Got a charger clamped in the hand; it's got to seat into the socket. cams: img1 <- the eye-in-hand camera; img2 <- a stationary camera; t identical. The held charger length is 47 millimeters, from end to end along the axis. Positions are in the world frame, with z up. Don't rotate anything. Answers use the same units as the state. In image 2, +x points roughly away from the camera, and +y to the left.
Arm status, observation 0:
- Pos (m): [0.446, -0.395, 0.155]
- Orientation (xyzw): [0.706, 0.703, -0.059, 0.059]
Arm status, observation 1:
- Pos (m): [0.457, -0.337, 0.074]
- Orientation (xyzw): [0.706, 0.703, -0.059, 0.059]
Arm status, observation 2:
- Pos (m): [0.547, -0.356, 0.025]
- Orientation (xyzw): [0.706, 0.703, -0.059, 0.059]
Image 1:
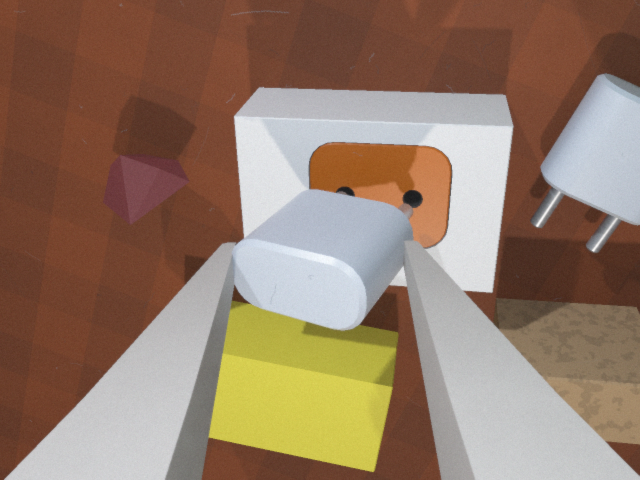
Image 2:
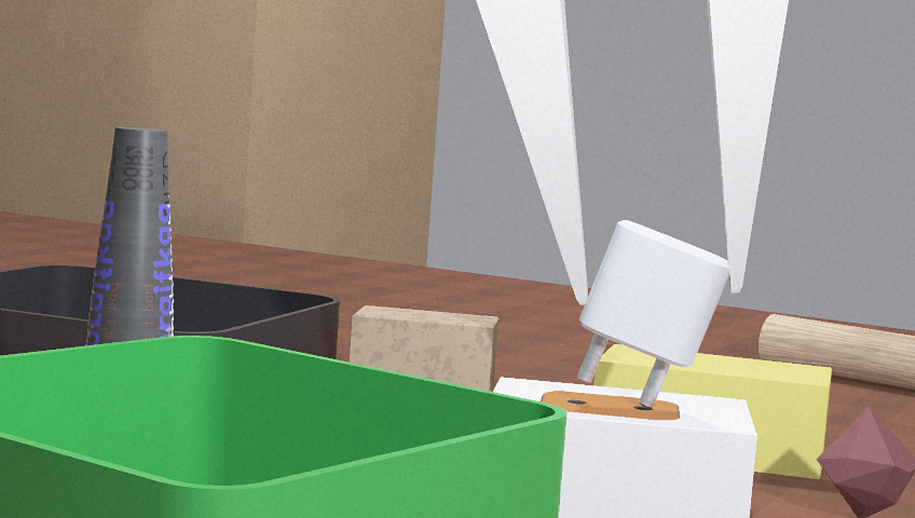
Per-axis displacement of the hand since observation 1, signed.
[0.090, -0.019, -0.049]
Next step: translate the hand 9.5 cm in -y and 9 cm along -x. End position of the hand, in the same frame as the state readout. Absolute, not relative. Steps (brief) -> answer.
Now at [0.547, -0.356, 0.025]
Move by [-0.090, -0.095, 0.000]
x: 0.547 - 0.090 = 0.457
y: -0.356 - 0.095 = -0.451
z: 0.025 + 0.000 = 0.025
=> [0.457, -0.451, 0.025]
